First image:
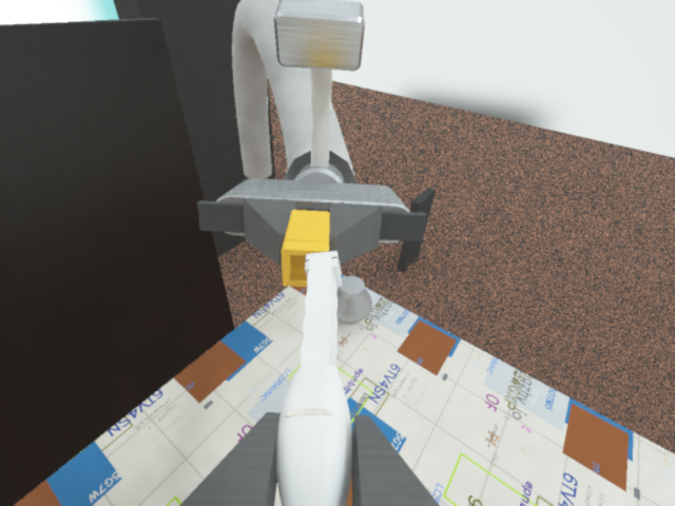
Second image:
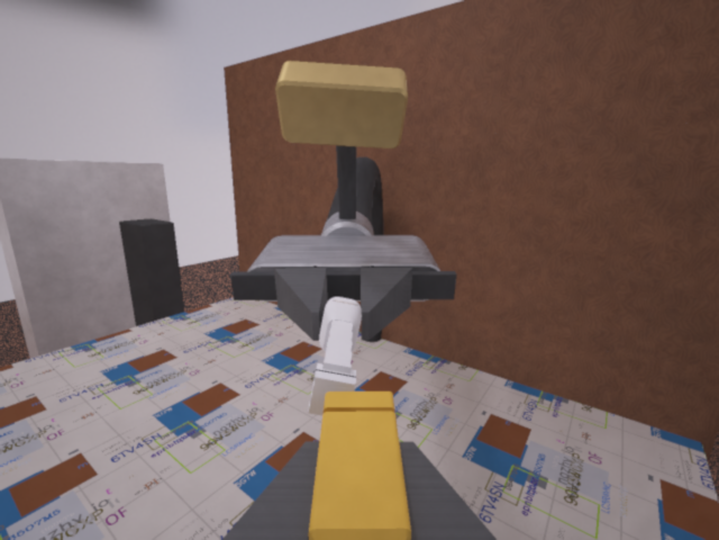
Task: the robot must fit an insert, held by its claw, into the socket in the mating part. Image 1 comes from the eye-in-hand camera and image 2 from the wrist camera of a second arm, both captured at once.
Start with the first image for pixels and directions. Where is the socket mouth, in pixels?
(304, 269)
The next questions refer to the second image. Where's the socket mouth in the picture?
(359, 416)
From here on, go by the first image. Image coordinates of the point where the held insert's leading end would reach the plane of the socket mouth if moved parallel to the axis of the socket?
(324, 260)
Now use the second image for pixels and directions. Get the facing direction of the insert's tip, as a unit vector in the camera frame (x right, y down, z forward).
[0.01, 0.18, -0.98]
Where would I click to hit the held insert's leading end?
(331, 398)
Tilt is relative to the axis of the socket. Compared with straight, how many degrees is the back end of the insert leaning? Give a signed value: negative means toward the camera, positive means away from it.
+11.7°
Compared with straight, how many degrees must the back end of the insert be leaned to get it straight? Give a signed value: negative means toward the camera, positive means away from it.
-11.7°
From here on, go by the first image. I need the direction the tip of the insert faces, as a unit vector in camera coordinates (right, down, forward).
[0.00, -0.69, 0.72]
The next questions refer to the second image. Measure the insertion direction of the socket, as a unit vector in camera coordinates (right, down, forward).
[0.01, 0.38, -0.93]
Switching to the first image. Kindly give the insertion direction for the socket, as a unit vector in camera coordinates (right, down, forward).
[-0.01, -0.53, 0.85]
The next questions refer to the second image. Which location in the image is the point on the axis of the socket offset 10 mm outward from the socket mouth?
(358, 393)
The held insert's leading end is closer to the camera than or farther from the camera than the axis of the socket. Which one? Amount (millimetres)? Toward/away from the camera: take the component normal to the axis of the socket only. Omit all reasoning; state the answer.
4.7 mm closer
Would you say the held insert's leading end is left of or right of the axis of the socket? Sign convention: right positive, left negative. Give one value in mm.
-8.5
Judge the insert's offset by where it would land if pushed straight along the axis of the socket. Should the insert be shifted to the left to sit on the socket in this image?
No
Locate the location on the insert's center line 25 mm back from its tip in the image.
(336, 362)
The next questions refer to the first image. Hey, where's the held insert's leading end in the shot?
(324, 262)
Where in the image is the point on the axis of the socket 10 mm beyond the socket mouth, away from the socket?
(302, 283)
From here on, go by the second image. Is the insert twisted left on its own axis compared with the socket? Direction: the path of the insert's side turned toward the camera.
no
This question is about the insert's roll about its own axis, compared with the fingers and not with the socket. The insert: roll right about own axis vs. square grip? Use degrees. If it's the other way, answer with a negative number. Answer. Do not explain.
11.7
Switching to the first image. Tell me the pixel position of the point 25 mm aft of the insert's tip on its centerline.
(322, 312)
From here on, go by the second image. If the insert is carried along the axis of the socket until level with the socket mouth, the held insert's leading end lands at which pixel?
(331, 403)
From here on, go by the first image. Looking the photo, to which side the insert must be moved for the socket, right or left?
Left
